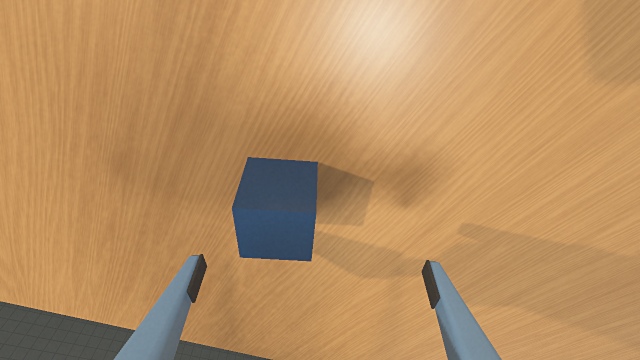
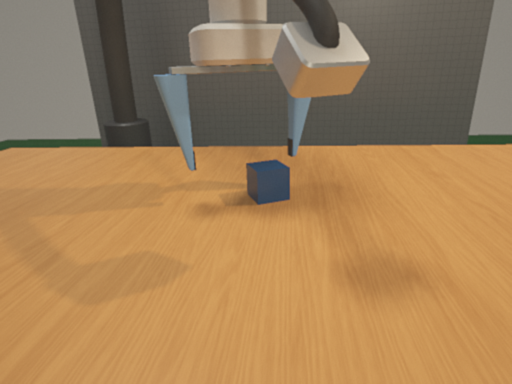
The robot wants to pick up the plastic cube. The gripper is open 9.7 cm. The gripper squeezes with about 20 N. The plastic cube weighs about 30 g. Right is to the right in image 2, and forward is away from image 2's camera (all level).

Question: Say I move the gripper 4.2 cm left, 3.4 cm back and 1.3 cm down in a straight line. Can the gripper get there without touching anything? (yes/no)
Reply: no
